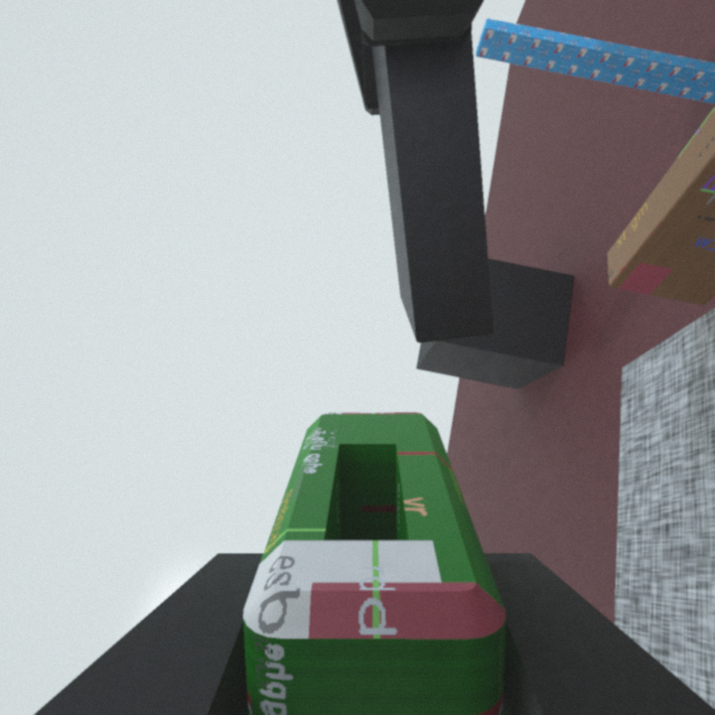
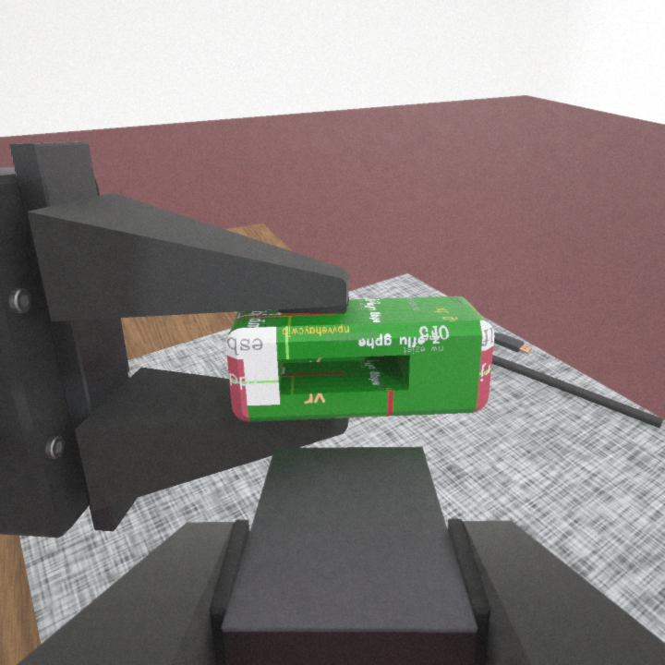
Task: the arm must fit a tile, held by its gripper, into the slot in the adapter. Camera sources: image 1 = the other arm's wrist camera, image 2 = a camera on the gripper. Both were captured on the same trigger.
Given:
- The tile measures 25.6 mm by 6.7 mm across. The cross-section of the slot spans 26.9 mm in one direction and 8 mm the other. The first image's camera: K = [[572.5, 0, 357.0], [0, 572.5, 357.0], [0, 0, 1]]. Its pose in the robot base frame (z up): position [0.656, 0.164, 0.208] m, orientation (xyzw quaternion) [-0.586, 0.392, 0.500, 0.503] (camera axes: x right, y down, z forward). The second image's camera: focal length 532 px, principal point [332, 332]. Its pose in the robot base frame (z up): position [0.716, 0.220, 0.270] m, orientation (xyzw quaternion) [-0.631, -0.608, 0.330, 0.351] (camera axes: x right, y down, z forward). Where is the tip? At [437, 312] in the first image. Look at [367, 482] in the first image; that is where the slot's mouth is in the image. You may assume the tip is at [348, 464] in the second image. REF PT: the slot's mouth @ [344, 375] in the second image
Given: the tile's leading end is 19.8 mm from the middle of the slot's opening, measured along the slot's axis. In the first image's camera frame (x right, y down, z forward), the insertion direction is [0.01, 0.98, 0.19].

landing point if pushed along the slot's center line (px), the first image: [435, 484]
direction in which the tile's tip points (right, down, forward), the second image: [0.03, -0.24, 0.97]
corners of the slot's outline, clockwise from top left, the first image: [339, 444], [396, 443], [409, 540], [323, 540]
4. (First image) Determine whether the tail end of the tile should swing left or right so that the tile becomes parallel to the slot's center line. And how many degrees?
right, 6 deg
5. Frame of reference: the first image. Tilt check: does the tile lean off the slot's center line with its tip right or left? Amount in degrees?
right, 6 deg
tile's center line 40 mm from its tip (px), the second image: [349, 653]
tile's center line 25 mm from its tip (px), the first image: [413, 61]
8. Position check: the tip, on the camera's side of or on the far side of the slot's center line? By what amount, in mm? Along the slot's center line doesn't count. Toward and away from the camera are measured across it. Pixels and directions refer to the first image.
camera's side, 0.2 mm
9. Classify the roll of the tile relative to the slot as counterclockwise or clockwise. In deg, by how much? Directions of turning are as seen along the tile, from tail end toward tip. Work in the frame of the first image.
0 deg
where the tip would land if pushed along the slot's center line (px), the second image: [341, 409]
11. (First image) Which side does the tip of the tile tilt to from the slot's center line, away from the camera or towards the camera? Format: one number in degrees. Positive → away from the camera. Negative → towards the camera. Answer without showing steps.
4
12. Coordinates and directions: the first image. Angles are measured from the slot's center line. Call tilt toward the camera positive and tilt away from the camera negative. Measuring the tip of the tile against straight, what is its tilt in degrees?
-4°
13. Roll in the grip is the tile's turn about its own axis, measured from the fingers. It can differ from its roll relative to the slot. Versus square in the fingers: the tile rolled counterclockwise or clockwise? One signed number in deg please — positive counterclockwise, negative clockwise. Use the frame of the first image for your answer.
0
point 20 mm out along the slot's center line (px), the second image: [351, 425]
